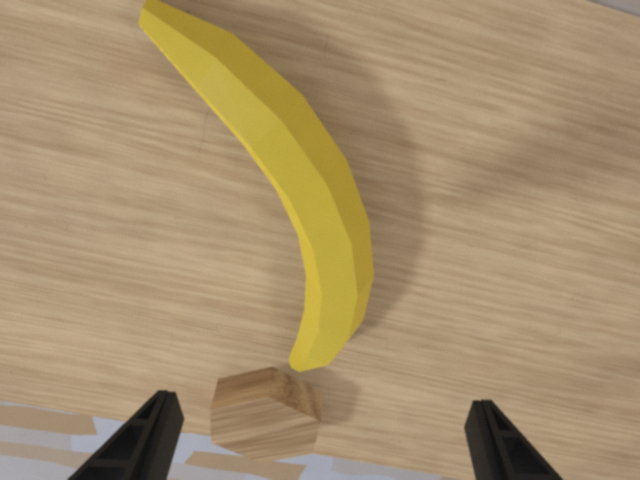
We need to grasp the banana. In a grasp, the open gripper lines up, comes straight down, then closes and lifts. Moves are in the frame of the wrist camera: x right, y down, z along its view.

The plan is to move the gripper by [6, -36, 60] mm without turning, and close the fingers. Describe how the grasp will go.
It's held firmly, and lifts cleanly.

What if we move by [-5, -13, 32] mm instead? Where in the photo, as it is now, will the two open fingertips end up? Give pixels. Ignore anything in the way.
[194, 333] and [422, 338]

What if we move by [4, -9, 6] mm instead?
[202, 366] and [476, 373]

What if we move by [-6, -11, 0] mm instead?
[160, 363] and [446, 370]

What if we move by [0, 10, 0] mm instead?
[180, 441] and [467, 450]
